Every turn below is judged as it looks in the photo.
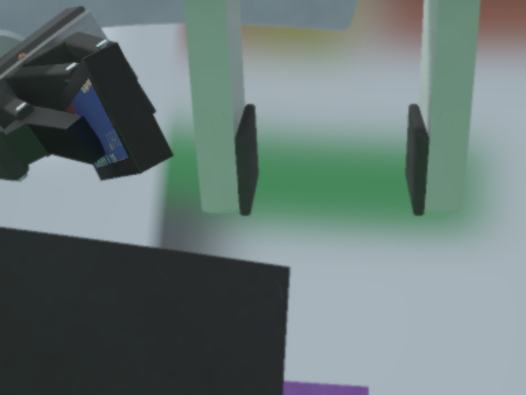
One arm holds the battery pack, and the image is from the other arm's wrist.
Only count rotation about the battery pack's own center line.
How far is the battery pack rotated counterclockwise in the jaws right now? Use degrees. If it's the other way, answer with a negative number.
-12
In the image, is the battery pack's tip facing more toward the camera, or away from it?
toward
